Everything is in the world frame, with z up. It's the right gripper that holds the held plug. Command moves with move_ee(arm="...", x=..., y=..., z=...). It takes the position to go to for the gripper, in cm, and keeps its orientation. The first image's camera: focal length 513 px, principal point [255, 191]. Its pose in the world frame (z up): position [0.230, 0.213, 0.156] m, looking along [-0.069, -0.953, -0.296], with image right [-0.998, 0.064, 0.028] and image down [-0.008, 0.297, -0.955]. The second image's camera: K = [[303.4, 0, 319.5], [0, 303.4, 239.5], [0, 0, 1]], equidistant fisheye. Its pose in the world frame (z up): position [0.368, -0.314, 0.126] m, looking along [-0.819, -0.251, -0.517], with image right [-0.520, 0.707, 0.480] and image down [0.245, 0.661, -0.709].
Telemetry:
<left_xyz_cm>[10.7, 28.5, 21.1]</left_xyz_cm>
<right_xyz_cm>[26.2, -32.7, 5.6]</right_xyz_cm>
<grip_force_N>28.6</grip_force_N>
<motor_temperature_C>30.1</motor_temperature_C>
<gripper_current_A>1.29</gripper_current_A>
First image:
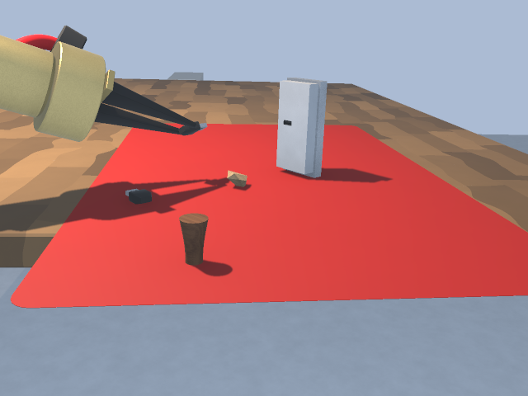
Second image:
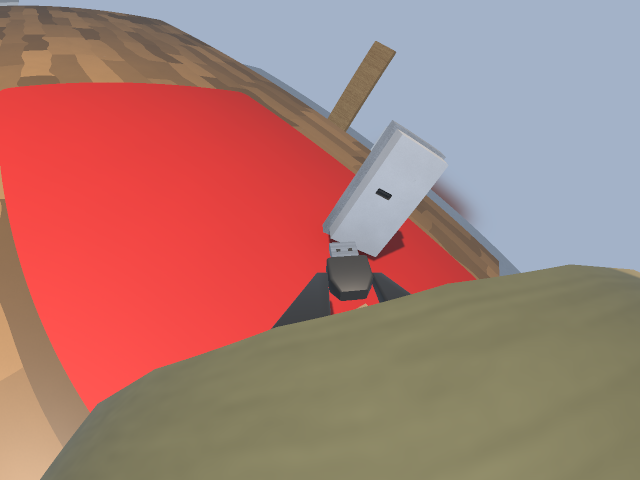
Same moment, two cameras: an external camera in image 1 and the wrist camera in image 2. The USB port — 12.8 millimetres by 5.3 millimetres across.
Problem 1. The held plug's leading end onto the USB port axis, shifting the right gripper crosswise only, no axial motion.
move_ee(arm="right", x=23.4, y=-29.2, z=5.9)

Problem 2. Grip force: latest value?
28.6 N

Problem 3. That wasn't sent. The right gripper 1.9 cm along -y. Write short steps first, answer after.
Now at [26.2, -32.7, 5.6]
Move by [0.0, -1.9, 0.0]
x: 26.2 + 0.0 = 26.2
y: -32.7 - 1.9 = -34.6
z: 5.6 + 0.0 = 5.6
Answer: move_ee(arm="right", x=26.2, y=-34.6, z=5.6)
